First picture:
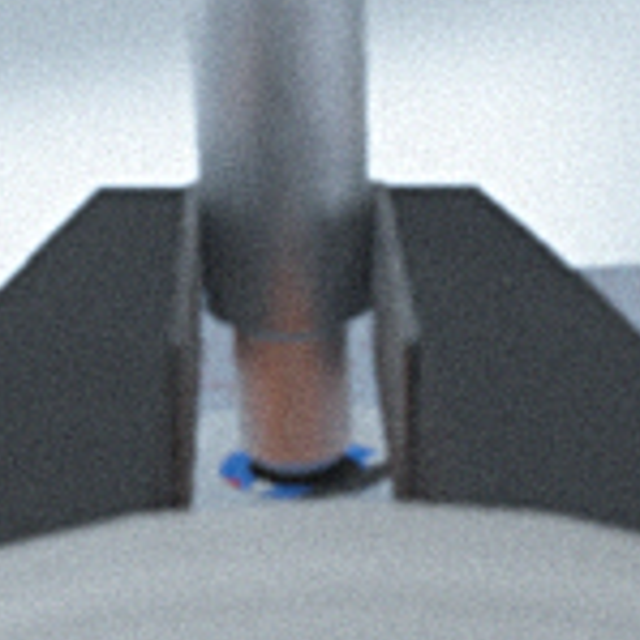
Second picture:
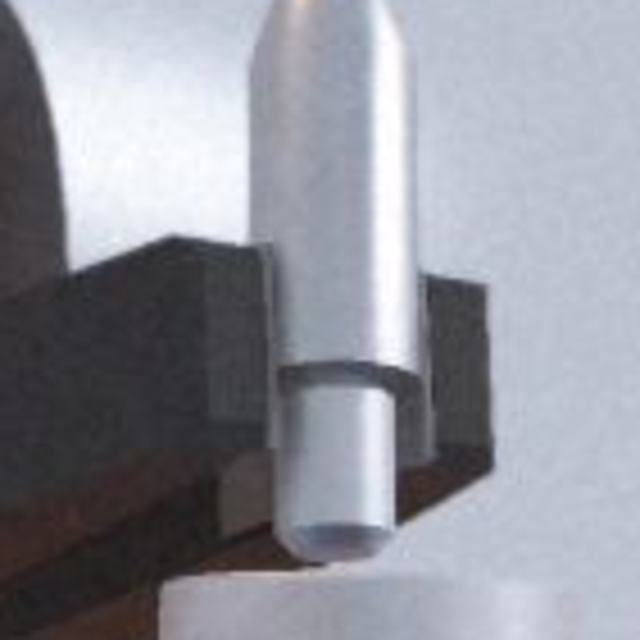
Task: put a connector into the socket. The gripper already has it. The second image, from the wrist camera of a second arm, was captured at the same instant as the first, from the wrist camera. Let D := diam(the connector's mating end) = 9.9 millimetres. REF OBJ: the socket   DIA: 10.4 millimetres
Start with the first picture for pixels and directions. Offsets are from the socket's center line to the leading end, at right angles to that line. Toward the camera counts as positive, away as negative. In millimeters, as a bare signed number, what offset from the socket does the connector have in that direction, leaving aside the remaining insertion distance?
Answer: 5.0
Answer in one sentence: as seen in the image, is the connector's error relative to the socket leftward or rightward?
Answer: Its error is leftward.
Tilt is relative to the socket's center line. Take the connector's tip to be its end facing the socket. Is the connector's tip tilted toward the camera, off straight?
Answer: No.
